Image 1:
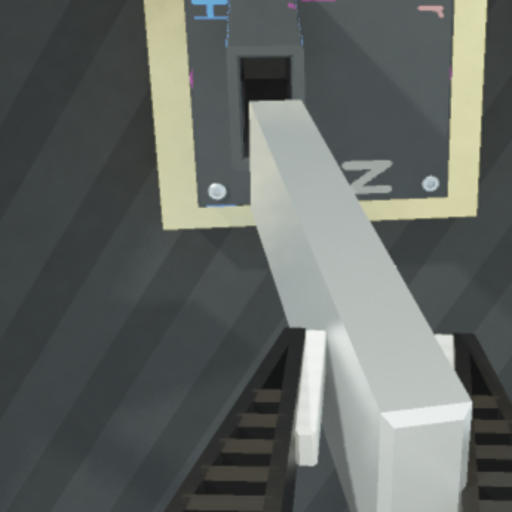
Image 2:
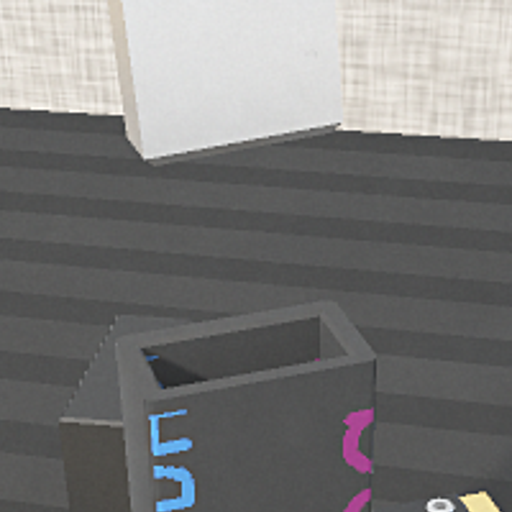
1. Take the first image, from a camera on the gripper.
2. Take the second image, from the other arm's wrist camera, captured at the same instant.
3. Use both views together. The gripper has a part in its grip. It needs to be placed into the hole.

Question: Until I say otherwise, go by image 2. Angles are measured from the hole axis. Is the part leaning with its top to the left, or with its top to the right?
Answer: Top to the left
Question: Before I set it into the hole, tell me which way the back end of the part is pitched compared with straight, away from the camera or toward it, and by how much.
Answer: Away from the camera by 6°
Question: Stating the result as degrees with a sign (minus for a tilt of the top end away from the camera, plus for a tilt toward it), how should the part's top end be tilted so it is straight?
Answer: +6°
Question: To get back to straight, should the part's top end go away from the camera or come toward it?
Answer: Toward
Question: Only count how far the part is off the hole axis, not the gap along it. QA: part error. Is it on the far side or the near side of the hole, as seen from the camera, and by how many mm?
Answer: Far side, 0.9 mm
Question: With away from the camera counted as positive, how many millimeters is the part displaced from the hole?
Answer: 0.9 mm
